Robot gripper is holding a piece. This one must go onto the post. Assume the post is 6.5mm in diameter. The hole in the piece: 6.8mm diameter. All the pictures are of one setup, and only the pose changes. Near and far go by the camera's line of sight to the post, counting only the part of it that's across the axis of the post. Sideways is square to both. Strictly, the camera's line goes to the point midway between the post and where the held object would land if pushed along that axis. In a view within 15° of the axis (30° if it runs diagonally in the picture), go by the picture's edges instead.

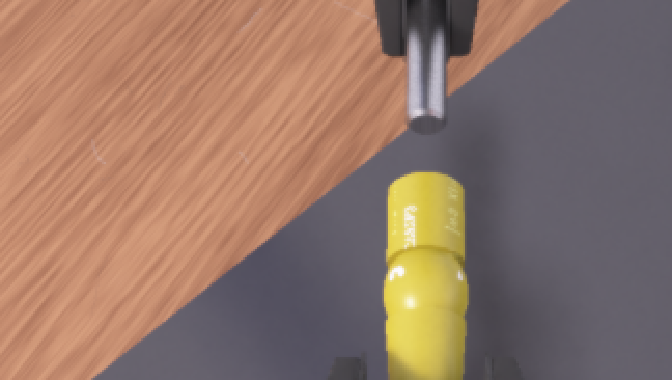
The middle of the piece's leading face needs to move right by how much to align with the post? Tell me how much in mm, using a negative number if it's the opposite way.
0.0
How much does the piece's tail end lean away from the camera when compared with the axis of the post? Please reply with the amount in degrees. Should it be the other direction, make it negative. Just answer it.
0
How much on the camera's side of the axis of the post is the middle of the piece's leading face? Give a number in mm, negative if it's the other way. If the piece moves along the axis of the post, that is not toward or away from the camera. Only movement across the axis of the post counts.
0.0
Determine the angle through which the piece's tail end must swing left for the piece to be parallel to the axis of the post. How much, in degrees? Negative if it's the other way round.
0
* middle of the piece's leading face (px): (426, 191)

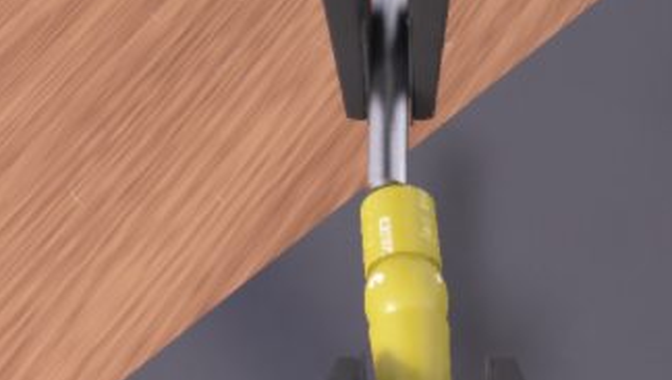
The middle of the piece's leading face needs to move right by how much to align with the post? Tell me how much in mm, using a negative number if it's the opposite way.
-1.7
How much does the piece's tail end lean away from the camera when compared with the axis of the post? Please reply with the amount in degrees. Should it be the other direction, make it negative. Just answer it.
-7
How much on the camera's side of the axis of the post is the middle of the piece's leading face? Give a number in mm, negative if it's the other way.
+0.8
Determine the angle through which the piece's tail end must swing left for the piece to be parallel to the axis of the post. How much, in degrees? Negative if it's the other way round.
+5
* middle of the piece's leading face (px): (397, 207)

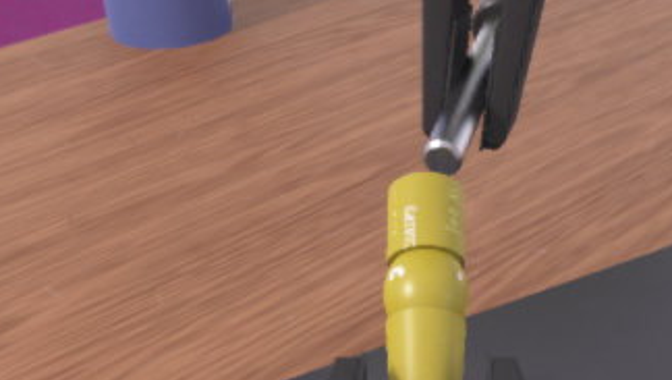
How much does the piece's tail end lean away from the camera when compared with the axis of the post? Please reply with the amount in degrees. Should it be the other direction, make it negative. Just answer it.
+21
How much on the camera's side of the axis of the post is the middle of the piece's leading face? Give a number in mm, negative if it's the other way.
+1.2
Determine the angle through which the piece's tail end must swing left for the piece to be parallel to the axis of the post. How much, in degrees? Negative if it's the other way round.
+20
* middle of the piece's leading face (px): (426, 191)
